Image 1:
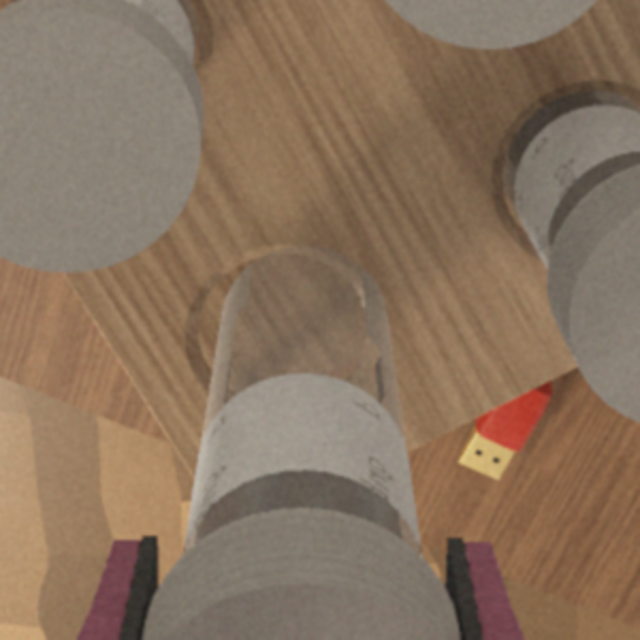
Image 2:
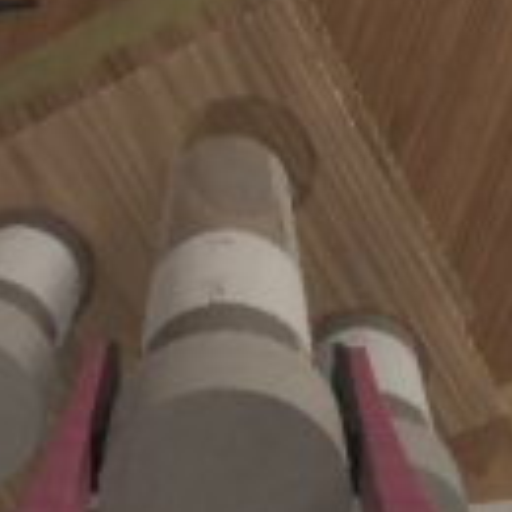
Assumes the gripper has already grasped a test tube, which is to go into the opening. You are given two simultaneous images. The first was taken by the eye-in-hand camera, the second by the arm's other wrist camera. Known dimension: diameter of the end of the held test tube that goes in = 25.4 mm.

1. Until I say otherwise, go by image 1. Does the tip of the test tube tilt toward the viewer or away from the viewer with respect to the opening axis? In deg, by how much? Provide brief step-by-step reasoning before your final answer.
If it were straight, the test tube would be seen about 25° from end-on
It's seen about 24° from end-on
Its back end leans 25 - 24 = 1° toward the viewer, so its tip points away from the viewer
Answer: Away, 1 deg
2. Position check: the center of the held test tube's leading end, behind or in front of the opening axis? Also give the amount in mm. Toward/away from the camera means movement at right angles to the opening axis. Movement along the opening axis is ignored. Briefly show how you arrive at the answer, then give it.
Image 1: tip at (304, 321), opening at (283, 336)
Image 2: tip at (227, 190), opening at (243, 165)
Let g be the gap along the axis, d the offset away from image 1's camera, and s the offset to the right in image 1
s ≈ 3.4 mm
In image 1 it looks -2.0 mm out along the axis: 0.43 g + 0.9 d - 0.02 s = -2.0
In image 2 it looks 5.5 mm out along the axis: 0.36 g - 0.92 d + 0.14 s = 5.5
Solving: g = 3.8 mm, d = -4.0 mm
Answer: In front, 4.0 mm
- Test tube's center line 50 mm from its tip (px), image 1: (303, 496)
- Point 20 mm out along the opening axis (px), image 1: (287, 398)
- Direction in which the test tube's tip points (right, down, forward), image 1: [0.00, -0.22, 0.97]
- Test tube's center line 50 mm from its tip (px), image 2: (226, 321)
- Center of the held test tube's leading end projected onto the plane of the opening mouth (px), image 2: (228, 183)
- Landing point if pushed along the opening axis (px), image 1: (303, 311)
